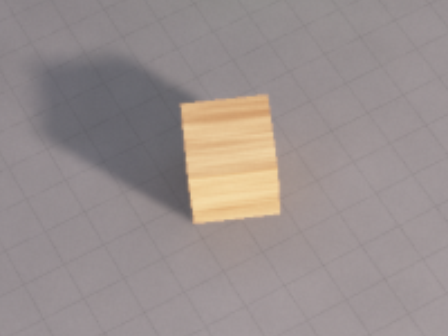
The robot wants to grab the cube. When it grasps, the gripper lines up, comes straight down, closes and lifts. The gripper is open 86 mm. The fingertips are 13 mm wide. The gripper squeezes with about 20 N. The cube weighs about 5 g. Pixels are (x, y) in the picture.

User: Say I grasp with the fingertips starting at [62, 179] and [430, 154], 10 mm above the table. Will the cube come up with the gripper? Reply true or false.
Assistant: true
